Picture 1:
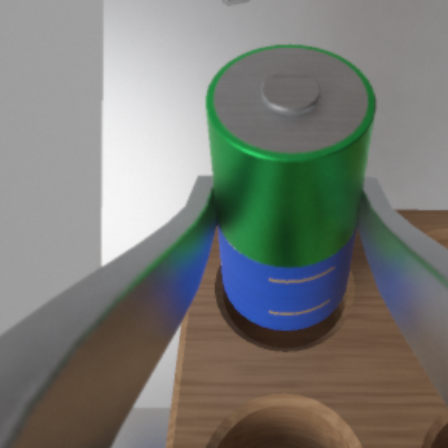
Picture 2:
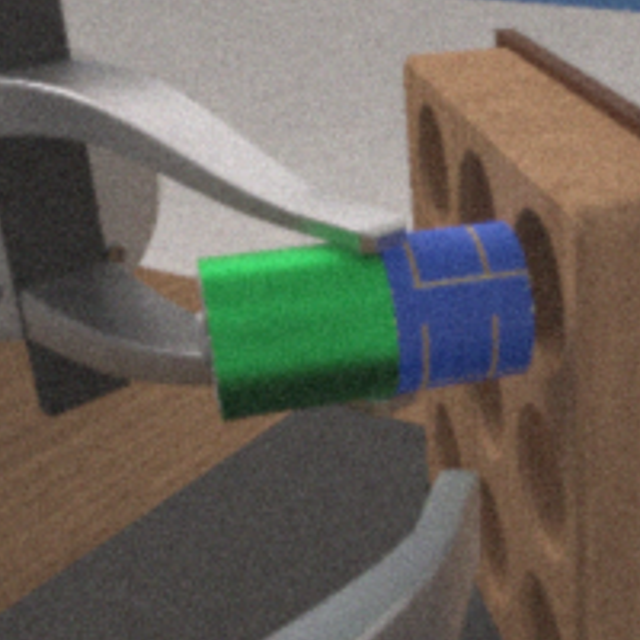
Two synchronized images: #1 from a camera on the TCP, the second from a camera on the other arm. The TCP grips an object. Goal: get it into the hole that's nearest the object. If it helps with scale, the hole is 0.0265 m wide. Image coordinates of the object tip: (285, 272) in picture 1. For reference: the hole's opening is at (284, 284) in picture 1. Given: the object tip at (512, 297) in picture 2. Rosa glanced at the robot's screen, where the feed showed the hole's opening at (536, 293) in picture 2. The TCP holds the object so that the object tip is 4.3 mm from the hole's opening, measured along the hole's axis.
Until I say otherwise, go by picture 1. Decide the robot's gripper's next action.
It's lined up and straight, so guide it straight in.
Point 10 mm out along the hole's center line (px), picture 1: (285, 258)
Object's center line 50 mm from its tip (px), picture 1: (290, 95)
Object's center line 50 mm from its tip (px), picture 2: (208, 340)
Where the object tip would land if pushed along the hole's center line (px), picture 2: (537, 294)
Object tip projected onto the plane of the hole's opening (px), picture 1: (284, 283)

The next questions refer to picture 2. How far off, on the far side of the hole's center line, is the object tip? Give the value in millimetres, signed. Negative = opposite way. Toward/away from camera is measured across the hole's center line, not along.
0

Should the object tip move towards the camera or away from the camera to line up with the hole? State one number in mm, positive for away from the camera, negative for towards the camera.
0
